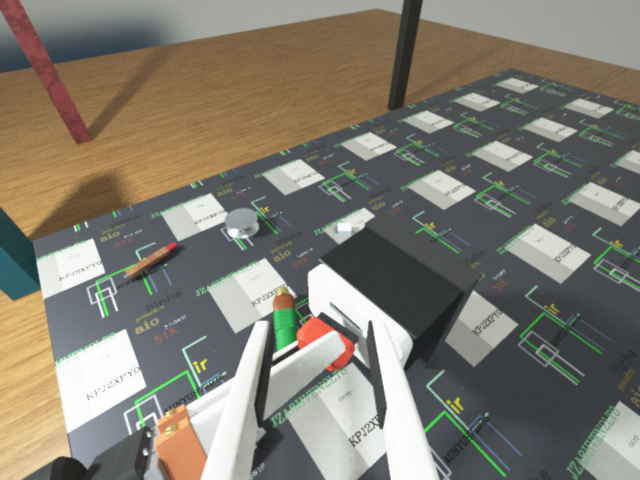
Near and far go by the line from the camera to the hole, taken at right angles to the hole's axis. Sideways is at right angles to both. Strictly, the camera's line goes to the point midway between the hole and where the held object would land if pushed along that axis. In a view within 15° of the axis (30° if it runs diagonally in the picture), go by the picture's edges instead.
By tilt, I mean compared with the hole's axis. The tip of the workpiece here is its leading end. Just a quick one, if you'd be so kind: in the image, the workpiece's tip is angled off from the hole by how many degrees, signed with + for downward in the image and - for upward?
-7.5°

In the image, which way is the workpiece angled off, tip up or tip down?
Tip up

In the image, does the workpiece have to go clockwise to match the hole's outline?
No.

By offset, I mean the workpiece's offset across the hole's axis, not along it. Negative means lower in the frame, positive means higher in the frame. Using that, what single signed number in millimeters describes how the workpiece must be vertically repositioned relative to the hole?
+2 mm

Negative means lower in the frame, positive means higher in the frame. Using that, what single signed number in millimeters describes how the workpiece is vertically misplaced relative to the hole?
-2 mm

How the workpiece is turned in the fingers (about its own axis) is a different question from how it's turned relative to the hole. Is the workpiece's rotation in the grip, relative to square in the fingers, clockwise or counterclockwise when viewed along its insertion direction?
Counterclockwise

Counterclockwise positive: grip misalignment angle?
+30.7°

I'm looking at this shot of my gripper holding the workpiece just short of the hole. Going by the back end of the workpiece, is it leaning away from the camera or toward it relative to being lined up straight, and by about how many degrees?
Toward the camera, 18.6°
